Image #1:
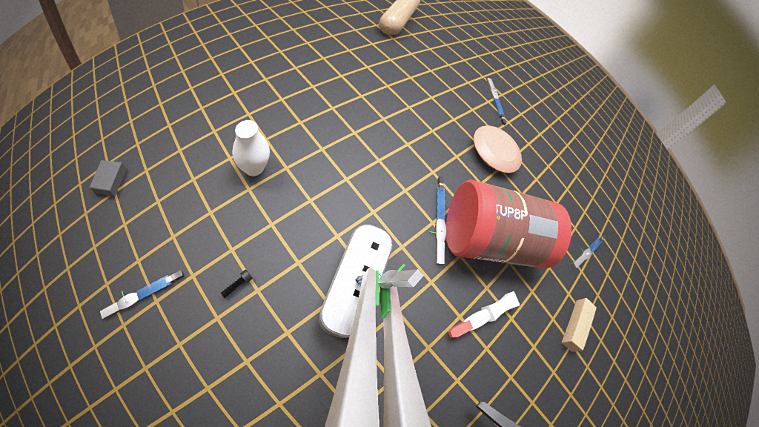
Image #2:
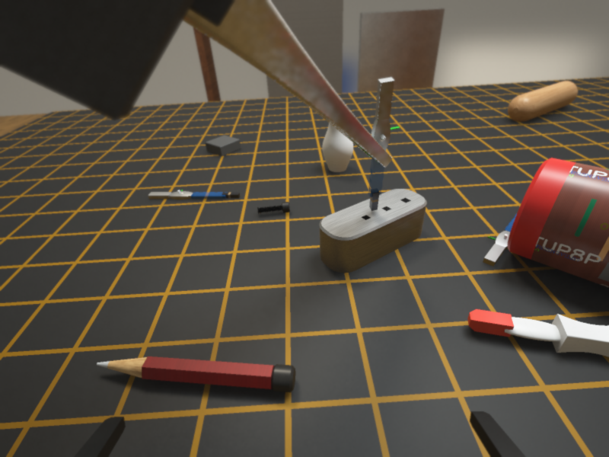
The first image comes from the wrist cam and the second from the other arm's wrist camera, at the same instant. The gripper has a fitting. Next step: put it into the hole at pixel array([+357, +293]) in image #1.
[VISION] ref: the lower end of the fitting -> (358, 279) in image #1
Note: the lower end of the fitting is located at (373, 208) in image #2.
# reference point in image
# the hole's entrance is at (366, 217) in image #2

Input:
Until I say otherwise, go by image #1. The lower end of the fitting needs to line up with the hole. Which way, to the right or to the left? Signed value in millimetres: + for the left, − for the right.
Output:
0.3
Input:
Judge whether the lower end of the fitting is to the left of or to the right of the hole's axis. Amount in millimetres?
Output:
right, 0.3 mm
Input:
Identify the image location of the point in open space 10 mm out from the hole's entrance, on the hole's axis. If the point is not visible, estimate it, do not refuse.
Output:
(360, 290)
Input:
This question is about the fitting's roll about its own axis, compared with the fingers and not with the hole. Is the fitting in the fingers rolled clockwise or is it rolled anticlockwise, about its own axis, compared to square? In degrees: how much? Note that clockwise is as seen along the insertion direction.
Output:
Hard to tell from this view: probably between 52 deg clockwise and 14 deg clockwise. I'd look again from closer, or from another side.
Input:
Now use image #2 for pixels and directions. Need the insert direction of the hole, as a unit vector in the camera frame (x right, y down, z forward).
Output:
[0.05, 0.83, 0.56]
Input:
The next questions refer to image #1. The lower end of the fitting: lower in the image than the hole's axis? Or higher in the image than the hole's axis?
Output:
higher
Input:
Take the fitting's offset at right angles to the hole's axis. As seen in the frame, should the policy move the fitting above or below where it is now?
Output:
Below
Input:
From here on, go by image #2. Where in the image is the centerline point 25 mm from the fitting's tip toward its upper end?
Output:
(376, 174)
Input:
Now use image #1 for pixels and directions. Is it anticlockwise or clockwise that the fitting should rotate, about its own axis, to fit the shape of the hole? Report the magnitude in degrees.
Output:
Unclear from this view: probably between 17 deg anticlockwise and 56 deg anticlockwise. A closer look or another angle would help.
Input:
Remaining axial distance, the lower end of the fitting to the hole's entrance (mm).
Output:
2.3 mm
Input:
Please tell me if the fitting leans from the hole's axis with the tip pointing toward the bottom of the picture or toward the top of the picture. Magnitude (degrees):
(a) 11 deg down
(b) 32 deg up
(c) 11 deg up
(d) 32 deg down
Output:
c
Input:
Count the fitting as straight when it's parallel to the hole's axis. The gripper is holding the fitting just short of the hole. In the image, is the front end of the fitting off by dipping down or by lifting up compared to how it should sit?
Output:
up
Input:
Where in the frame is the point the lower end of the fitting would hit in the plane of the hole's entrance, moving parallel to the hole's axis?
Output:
(357, 280)
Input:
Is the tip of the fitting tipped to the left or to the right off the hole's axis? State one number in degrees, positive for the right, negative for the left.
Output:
-7
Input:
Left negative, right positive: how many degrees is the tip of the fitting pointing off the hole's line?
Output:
-7°
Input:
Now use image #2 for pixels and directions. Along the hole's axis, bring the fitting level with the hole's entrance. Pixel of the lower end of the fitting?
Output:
(373, 211)
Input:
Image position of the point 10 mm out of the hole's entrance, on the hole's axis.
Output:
(367, 202)
